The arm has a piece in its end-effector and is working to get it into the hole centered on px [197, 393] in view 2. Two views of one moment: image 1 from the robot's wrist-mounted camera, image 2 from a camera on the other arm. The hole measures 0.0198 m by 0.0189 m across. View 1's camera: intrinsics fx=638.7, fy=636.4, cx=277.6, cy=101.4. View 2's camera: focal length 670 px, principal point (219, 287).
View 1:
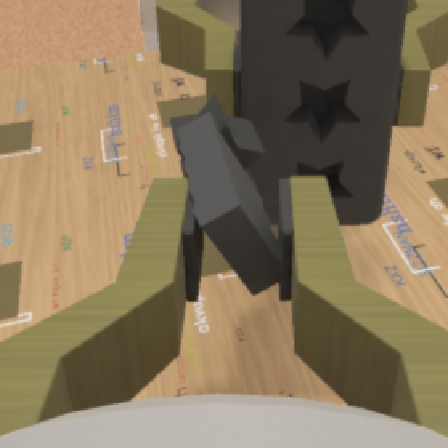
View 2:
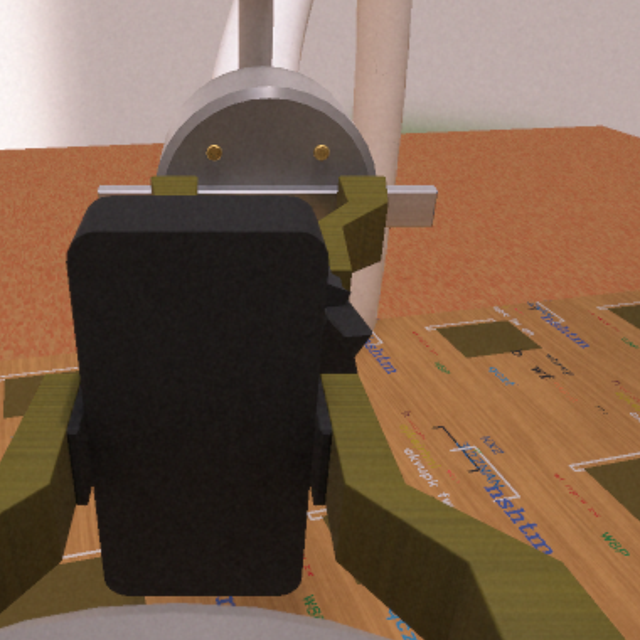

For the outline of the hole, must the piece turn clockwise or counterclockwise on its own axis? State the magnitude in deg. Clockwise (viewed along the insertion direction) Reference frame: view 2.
Clockwise, 26°

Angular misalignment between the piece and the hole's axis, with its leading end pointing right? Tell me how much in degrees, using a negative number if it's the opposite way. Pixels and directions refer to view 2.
12

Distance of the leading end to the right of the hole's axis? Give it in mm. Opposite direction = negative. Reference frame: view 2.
27
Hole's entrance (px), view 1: (323, 110)
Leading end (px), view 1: (208, 130)
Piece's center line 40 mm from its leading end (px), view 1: (243, 242)
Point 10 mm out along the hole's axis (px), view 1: (326, 131)
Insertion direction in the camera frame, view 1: [-0.03, -0.48, 0.87]
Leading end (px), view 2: (331, 357)
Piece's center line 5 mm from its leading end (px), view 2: (323, 344)
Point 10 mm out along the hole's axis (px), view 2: (199, 363)
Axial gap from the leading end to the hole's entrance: 11 mm
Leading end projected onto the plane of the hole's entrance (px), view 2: (340, 389)
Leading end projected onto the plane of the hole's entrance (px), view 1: (211, 106)

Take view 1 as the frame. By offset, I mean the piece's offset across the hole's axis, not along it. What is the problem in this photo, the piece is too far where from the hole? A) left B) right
A
